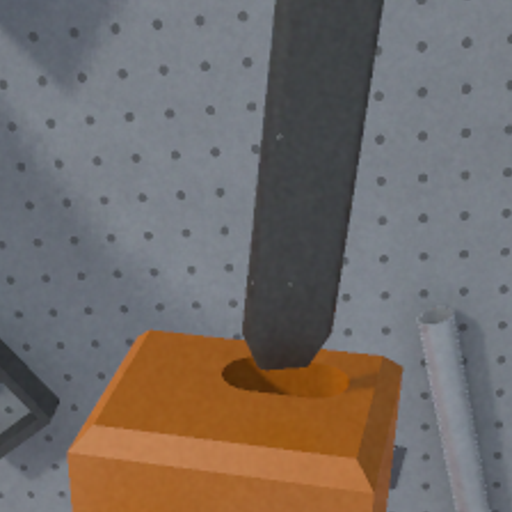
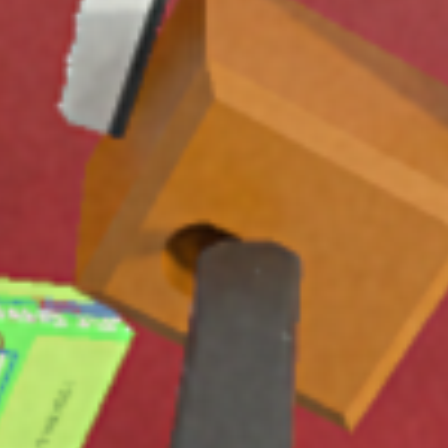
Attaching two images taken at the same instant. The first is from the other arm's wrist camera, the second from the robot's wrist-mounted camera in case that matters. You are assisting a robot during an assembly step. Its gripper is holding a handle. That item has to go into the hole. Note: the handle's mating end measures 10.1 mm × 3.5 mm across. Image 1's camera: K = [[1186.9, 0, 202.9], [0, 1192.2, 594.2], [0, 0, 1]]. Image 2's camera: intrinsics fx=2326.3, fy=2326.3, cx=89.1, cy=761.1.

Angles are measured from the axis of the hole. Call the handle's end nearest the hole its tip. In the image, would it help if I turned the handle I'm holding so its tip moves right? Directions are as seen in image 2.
No
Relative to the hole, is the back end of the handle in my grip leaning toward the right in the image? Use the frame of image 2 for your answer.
No
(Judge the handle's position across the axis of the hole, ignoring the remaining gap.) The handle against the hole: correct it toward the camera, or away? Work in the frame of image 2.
away
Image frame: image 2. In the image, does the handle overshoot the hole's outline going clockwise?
No.
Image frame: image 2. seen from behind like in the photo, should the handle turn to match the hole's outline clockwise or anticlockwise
clockwise
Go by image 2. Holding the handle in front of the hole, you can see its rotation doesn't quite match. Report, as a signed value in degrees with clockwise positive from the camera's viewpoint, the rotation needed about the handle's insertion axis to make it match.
+29 degrees
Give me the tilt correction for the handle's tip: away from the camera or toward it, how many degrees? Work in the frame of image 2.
Toward the camera, 3°
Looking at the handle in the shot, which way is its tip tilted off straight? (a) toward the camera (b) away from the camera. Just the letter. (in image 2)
b
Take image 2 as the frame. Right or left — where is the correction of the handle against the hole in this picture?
Left
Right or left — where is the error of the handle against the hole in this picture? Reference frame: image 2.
Right
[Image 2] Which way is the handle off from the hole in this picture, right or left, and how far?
Right, 2 mm
